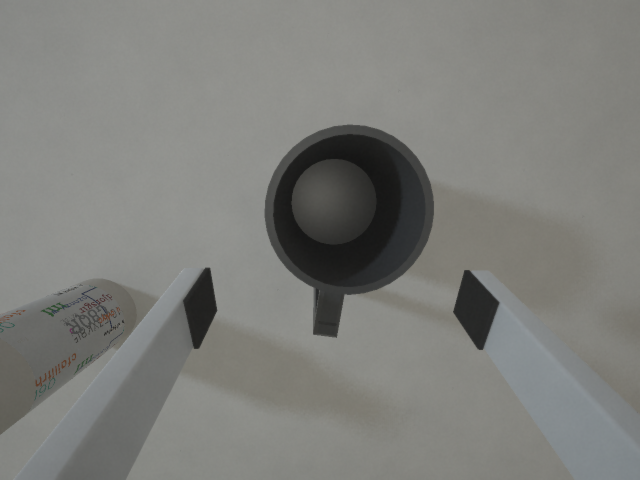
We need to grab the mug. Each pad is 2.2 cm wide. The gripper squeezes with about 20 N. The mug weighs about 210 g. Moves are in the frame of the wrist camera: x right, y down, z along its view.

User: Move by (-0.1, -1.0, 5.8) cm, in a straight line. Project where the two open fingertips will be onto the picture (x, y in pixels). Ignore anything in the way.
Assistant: (246, 256) and (411, 258)

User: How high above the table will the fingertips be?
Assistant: 4.2 cm

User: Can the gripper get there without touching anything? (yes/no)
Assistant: yes

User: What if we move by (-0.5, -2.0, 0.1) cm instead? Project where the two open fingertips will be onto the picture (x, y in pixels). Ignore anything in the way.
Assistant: (203, 241) and (444, 244)

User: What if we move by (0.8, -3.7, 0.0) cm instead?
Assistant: (232, 201) and (475, 205)
